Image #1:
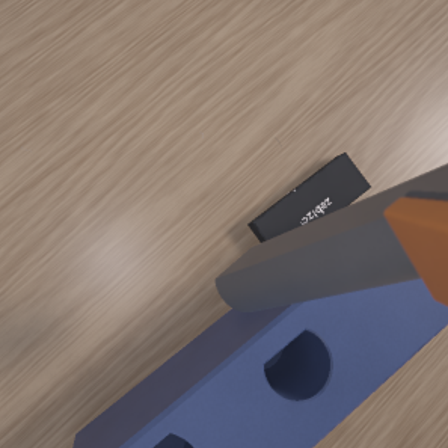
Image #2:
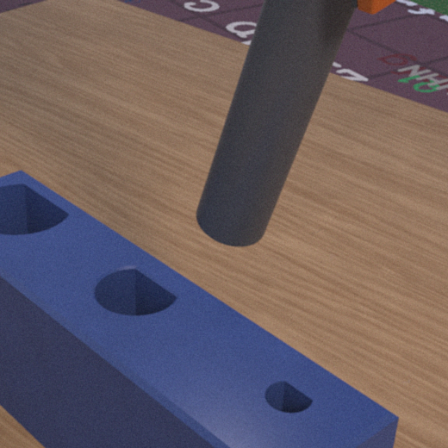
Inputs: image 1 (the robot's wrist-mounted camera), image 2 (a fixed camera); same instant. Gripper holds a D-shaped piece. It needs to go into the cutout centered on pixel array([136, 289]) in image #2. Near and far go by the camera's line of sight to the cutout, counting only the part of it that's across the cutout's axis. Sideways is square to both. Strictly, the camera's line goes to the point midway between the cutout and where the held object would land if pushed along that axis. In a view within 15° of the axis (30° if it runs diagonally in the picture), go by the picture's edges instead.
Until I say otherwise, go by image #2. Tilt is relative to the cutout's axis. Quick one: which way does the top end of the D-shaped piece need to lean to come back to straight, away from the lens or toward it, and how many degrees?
Away from the lens, 13°
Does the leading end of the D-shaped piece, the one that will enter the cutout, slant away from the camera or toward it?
away
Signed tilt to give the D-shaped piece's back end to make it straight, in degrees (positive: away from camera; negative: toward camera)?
+13°
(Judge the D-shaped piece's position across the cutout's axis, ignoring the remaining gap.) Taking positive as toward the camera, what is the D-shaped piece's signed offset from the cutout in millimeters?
-19.7 mm
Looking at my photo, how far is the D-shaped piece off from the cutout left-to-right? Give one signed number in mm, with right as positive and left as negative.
+23.1 mm
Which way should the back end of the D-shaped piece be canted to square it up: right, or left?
It should be canted left.
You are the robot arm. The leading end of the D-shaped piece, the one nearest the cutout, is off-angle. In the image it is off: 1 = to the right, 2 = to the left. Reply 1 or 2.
2
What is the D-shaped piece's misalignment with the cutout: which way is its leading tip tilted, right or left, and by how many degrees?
Left, 12 degrees
